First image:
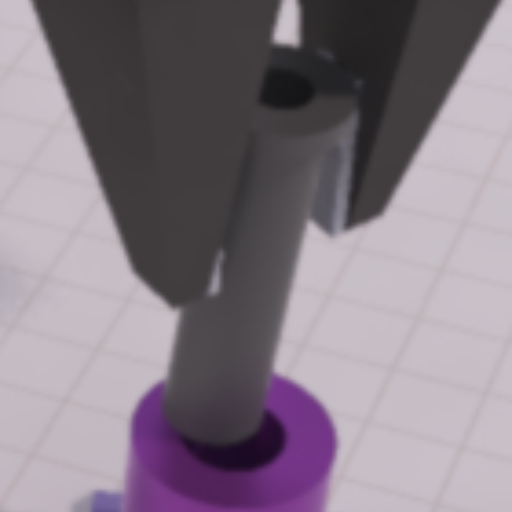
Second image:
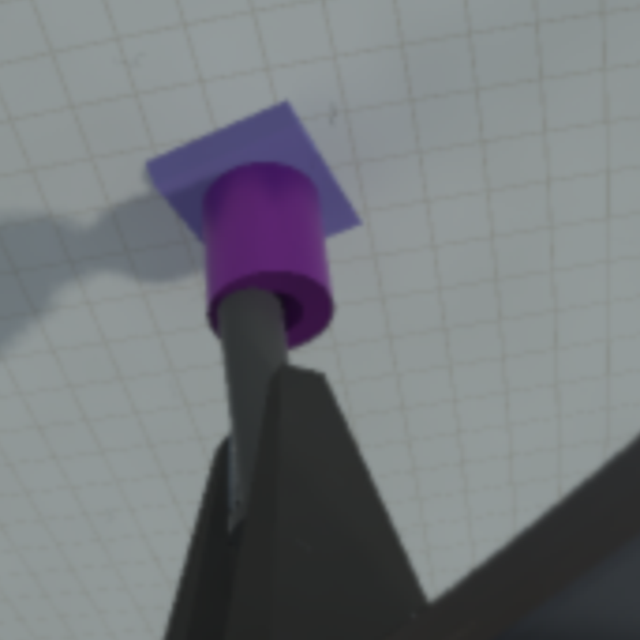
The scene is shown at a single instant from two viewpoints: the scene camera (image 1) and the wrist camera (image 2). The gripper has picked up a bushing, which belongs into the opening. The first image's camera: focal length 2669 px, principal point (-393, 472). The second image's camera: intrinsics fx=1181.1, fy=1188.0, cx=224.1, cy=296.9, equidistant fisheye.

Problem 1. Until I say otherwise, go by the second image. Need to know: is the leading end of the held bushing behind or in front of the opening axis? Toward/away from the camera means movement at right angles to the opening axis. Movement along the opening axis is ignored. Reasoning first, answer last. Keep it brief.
The second image: tip at (249, 310), opening at (270, 313)
The first image: tip at (211, 408), opening at (233, 434)
Let g be the gap along the axis, d the offset away from the second image's camera, and s the offset to the right in the second image
s ≈ -2.6 mm
In the second image it looks -0.6 mm out along the axis: 0.77 g + 0.64 d + 0.01 s = -0.6
In the first image it looks 1.9 mm out along the axis: 0.71 g - 0.66 d - 0.26 s = 1.9
Solving: g = 0.4 mm, d = -1.4 mm
Final answer: In front
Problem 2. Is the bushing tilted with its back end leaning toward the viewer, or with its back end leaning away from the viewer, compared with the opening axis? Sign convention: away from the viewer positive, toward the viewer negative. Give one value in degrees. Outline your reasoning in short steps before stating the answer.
Tip at (249, 310)
10 mm back along its center line: (257, 373)
If it were straight, that would be at (254, 375)
The difference has a component of 1.5 px toward the viewer
At about 5.05 px/mm, that's 1.5 / 5.05 = 0.3 mm
Its back end leans asin(0.3 / 10) = 2° that way, so its tip points away from the viewer
Final answer: -2
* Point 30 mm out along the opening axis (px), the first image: (276, 138)
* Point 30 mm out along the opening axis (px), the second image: (288, 523)
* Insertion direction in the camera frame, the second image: [-0.04, -0.76, 0.65]
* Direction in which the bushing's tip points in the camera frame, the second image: [-0.09, -0.74, 0.67]
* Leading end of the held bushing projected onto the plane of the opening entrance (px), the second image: (249, 308)
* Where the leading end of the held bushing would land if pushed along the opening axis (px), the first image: (211, 411)
